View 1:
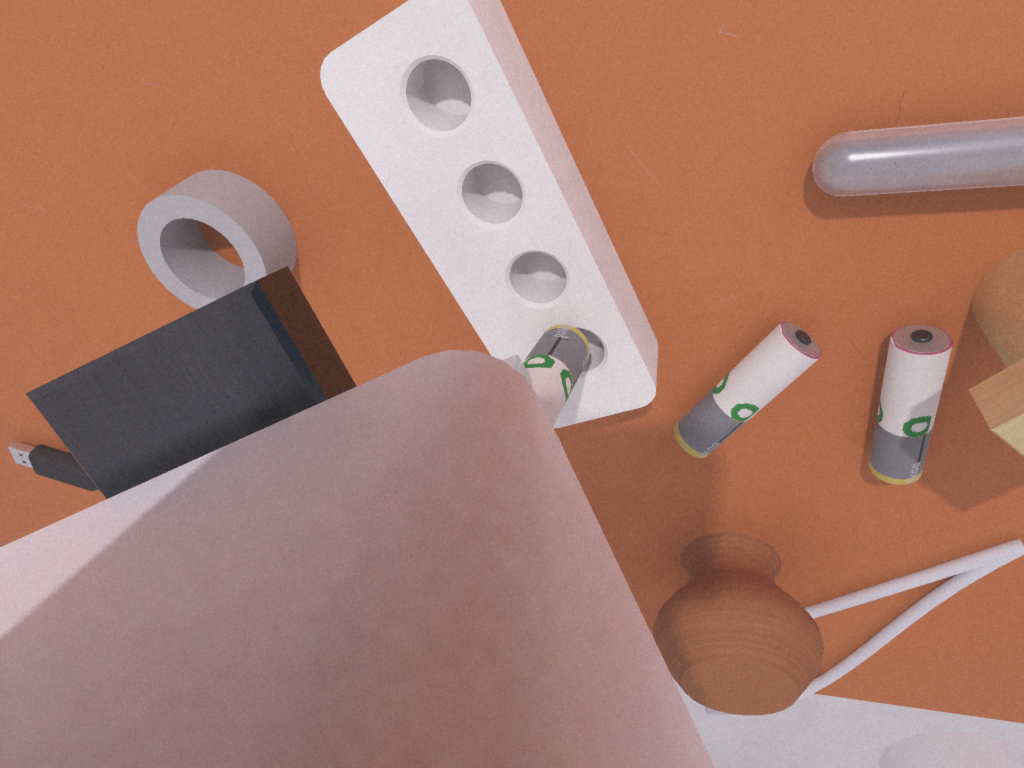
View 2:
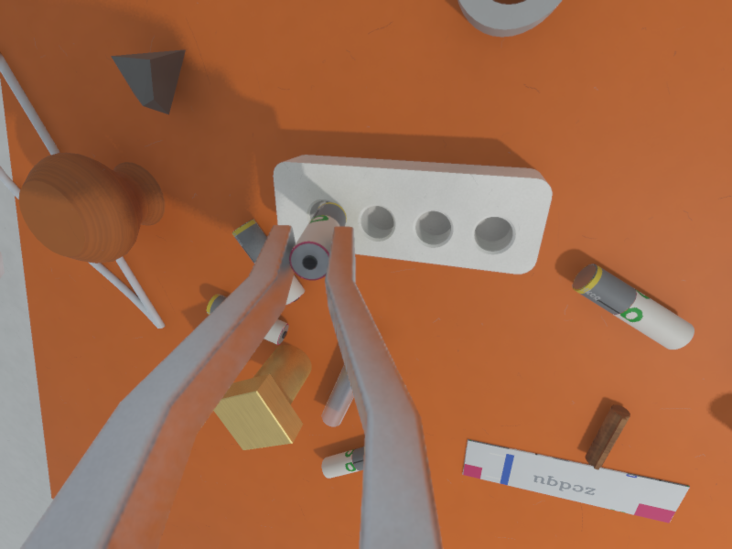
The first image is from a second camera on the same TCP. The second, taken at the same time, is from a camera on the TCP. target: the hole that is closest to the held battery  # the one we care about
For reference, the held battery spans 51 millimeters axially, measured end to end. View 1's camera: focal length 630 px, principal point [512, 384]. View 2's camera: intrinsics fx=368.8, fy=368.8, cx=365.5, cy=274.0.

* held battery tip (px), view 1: [564, 347]
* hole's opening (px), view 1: [576, 353]
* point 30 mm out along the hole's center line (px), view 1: [561, 424]
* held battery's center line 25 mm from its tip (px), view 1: [539, 389]
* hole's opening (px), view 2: [324, 217]
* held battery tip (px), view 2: [331, 217]
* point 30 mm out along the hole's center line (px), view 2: [296, 240]
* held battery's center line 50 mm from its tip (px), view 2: [310, 261]
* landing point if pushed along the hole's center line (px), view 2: [333, 215]
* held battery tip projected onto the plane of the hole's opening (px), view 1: [566, 342]

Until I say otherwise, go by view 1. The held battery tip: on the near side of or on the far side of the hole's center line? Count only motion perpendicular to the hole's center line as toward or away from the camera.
near side

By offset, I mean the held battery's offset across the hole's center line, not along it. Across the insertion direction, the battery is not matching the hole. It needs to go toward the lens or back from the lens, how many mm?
Back from the lens, 2.7 mm.

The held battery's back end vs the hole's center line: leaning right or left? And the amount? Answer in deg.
left, 8°

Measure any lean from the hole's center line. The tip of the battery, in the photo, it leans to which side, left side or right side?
right

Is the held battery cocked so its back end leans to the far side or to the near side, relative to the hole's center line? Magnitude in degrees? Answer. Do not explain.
near side, 10°

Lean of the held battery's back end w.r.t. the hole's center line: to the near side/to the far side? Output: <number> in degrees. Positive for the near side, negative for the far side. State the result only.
10
